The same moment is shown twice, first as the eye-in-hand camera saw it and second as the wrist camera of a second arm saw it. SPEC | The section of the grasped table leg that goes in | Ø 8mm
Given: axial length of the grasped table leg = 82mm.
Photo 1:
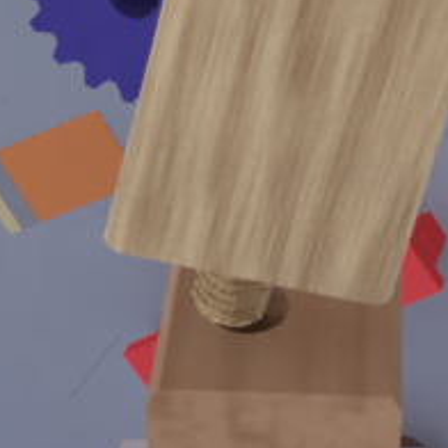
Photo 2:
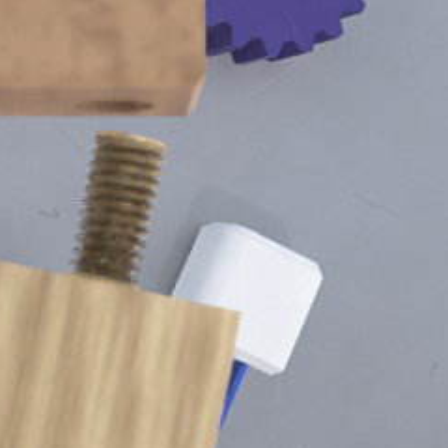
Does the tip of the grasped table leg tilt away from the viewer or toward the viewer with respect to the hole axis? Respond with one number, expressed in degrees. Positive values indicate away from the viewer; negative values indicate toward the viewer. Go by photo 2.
0

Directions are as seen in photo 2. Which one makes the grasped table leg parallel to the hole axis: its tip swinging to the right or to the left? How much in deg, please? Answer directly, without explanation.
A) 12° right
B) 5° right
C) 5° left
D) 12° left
D

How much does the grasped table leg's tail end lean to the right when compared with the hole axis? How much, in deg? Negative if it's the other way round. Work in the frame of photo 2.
-12

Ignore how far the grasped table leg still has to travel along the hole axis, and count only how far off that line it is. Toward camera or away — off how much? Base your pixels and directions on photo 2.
3.8 mm toward the camera.

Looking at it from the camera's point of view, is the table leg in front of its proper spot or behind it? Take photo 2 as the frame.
front

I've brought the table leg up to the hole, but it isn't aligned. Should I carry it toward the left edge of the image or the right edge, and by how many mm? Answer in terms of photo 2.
The left edge, 1.8 mm
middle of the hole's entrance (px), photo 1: (249, 305)
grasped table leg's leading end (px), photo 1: (229, 300)
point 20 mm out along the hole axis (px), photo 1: (251, 155)
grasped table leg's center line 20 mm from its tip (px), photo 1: (271, 150)
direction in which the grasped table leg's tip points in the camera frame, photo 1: [-0.27, 0.83, 0.49]
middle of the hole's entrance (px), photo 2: (114, 106)
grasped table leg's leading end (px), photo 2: (131, 138)
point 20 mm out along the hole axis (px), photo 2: (114, 294)
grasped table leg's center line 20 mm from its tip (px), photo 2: (91, 330)
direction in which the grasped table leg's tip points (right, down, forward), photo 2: [0.20, -0.96, 0.21]
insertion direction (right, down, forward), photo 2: [0.00, -0.98, 0.21]
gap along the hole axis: 4.0 mm
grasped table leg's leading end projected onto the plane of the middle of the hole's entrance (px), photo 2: (131, 101)
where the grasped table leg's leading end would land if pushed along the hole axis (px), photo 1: (228, 329)
